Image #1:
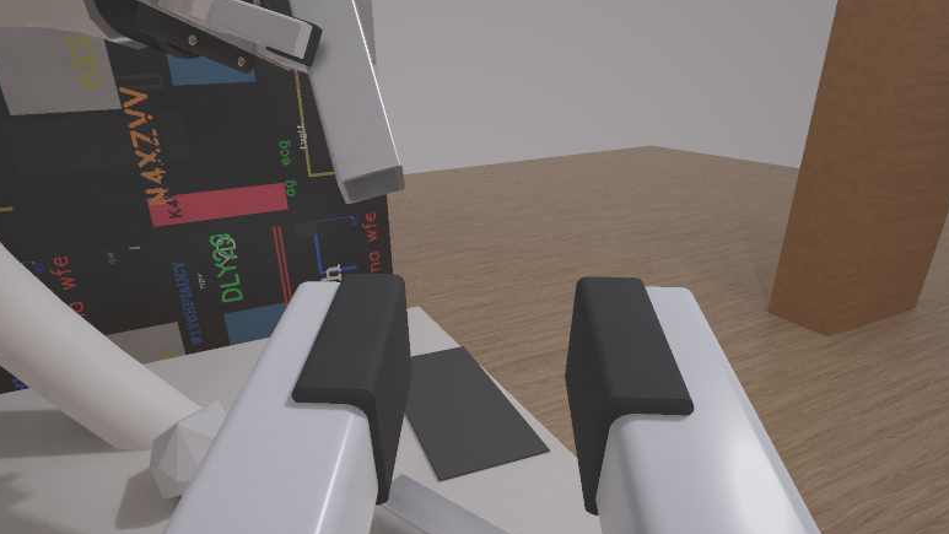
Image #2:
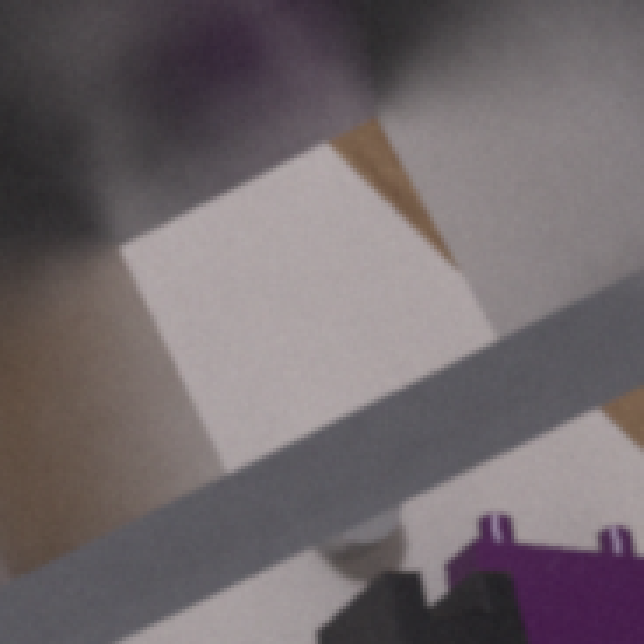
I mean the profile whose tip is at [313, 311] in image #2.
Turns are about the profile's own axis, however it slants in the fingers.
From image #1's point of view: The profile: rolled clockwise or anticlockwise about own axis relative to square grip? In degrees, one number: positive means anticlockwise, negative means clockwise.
-27.6

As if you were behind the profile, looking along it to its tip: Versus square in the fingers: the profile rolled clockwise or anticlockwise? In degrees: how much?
27.6 deg anticlockwise
